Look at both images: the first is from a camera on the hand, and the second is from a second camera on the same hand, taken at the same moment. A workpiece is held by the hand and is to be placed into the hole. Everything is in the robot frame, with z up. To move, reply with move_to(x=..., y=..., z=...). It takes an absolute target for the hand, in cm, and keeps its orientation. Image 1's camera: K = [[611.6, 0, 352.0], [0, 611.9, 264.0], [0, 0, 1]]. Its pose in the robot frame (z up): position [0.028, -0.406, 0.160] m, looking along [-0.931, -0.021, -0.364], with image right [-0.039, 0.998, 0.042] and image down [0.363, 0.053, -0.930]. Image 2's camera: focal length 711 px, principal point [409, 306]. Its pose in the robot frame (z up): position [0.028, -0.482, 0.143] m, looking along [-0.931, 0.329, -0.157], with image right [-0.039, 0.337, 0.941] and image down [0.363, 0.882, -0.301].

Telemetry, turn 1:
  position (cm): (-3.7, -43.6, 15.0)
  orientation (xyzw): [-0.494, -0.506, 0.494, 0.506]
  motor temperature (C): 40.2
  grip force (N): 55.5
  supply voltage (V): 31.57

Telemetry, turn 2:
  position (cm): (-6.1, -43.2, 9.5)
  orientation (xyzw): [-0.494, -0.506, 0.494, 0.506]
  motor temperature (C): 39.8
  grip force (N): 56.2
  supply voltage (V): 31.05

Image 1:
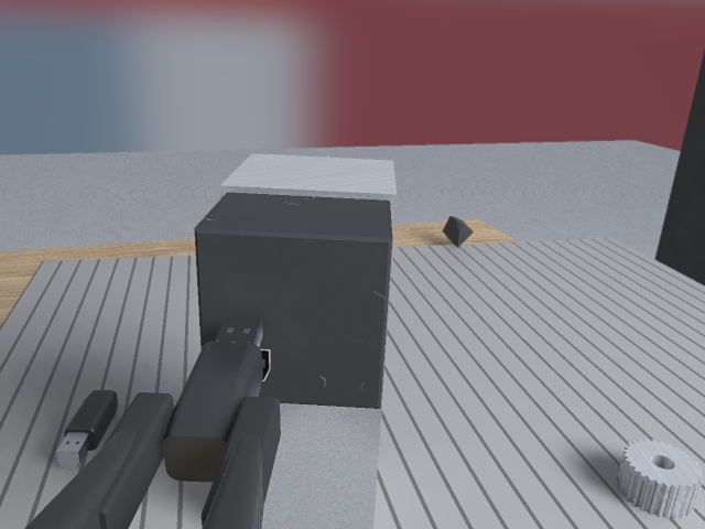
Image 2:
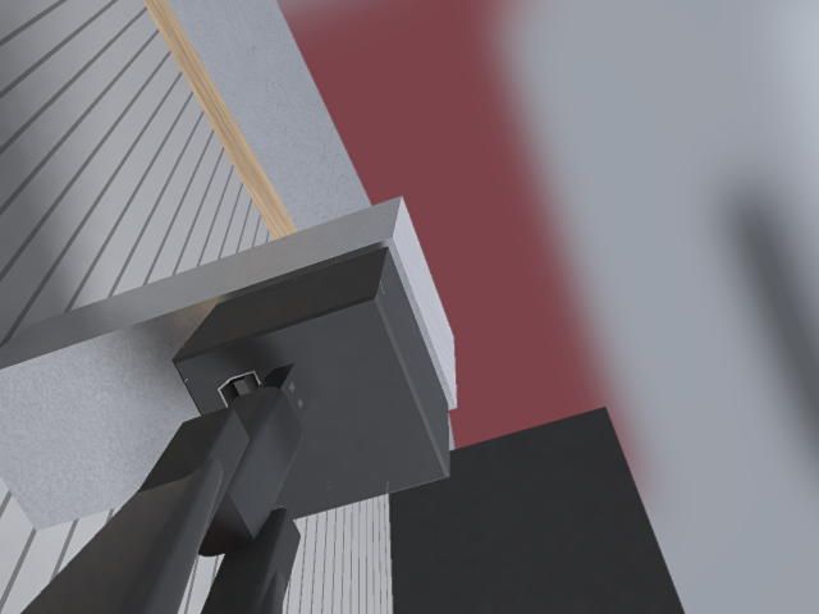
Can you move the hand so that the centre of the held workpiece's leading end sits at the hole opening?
move_to(x=-6.3, y=-43.1, z=8.5)

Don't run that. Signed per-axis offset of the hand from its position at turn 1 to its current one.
(-2.4, 0.4, -5.5)

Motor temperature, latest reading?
39.8 C
